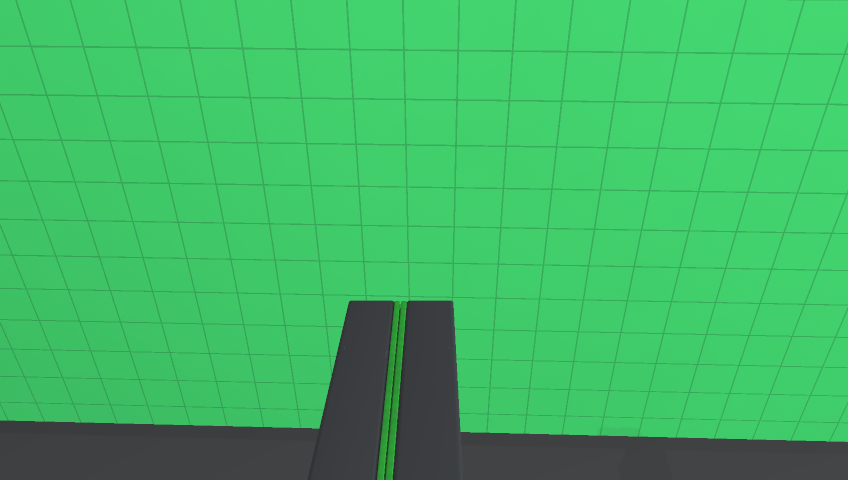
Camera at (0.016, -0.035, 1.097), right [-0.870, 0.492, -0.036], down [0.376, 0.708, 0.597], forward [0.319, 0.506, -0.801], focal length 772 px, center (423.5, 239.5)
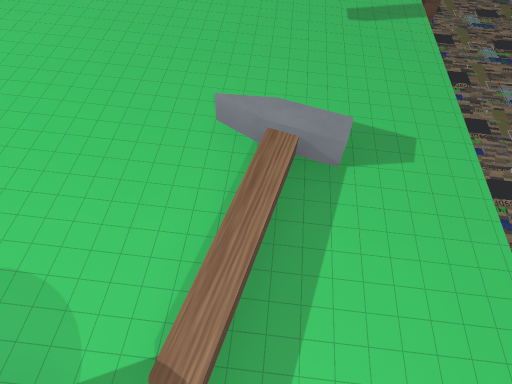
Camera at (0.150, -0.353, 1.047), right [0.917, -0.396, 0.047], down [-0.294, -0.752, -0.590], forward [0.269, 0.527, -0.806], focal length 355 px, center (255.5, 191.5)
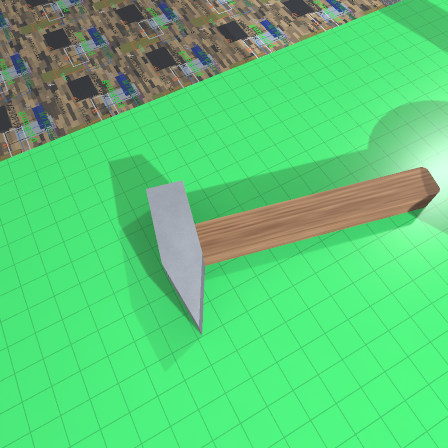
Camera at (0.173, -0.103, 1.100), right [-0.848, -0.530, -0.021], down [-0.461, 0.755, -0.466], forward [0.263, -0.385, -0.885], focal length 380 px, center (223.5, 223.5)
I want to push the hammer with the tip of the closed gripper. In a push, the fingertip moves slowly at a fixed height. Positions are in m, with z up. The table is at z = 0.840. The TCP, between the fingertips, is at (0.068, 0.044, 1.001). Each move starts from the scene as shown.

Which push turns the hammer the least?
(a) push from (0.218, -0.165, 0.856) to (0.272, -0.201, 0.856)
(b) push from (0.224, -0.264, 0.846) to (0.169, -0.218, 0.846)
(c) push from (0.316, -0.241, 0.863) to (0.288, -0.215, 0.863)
(c)

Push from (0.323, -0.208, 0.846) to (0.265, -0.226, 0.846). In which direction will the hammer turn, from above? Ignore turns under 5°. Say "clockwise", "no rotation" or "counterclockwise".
clockwise

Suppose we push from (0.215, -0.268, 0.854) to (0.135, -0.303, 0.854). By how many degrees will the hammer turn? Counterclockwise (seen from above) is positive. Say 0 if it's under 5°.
-11

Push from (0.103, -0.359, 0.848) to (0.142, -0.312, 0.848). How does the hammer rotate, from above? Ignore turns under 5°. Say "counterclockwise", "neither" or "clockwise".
neither

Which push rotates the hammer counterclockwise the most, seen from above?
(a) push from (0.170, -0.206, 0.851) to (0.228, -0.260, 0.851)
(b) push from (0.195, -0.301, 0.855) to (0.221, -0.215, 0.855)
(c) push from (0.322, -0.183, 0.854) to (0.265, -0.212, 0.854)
(a)
